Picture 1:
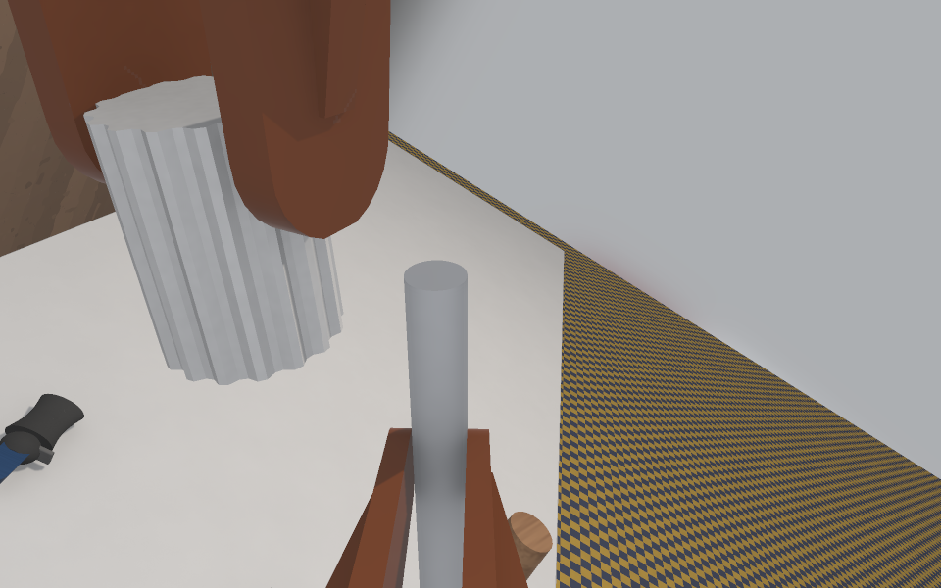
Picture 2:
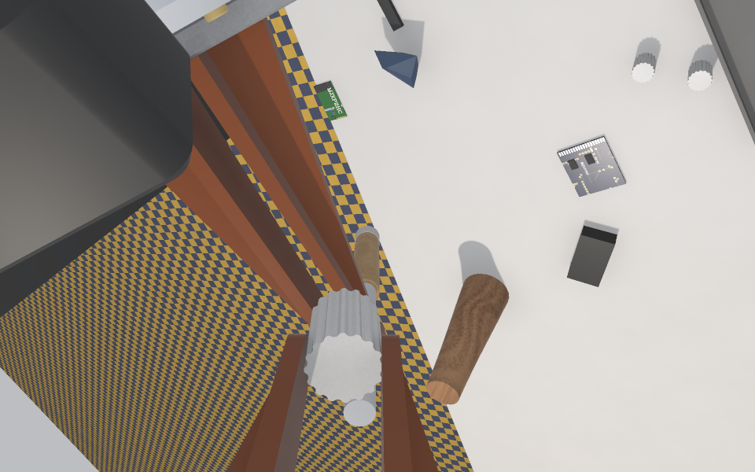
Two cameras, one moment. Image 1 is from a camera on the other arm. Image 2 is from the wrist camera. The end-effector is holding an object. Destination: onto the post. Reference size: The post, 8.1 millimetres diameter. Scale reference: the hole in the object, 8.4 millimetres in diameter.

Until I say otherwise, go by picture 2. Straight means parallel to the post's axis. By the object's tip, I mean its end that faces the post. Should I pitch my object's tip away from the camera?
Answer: No.
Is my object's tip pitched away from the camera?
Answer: Yes.
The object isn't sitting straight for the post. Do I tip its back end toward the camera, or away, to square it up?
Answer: Away
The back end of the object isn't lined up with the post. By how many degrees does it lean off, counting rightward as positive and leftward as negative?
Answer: +2°
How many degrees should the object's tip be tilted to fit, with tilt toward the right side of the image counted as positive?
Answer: 2°
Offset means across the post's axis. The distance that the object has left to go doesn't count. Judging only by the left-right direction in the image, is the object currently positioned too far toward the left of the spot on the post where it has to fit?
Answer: Yes
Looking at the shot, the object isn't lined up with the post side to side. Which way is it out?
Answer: Left
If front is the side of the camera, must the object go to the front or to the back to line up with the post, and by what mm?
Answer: To the back, 32.7 mm.
